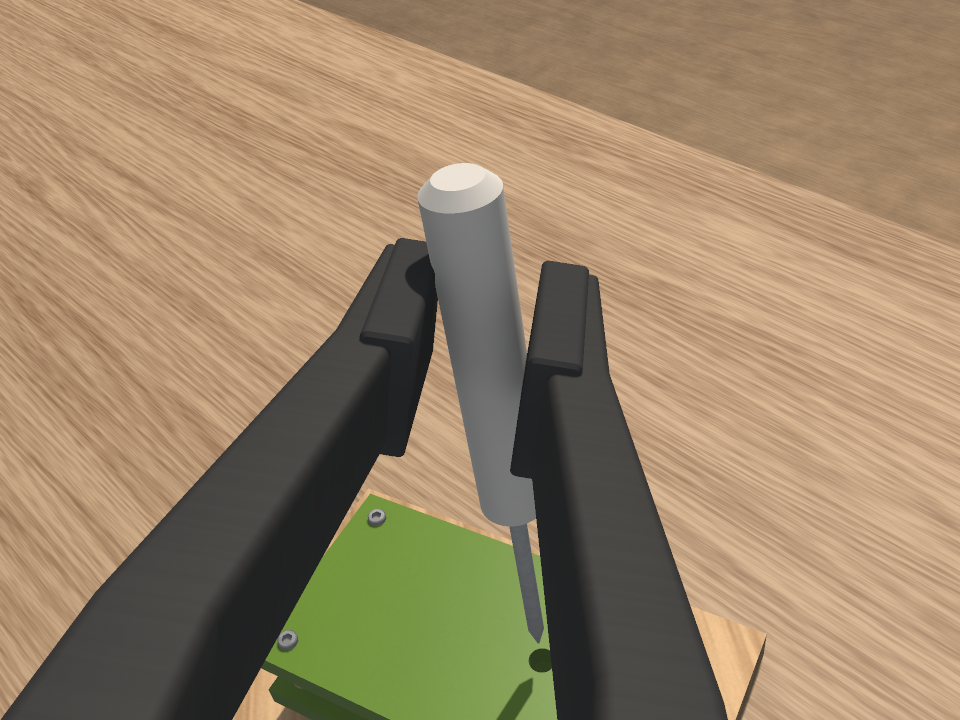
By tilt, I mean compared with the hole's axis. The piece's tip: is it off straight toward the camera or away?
Toward, by 4.0°.
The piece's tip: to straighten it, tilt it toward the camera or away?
Away, by 4.0°.
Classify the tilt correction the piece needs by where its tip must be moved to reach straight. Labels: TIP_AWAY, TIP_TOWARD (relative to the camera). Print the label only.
TIP_AWAY
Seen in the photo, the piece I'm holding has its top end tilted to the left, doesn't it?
Yes
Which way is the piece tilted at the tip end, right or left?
Right
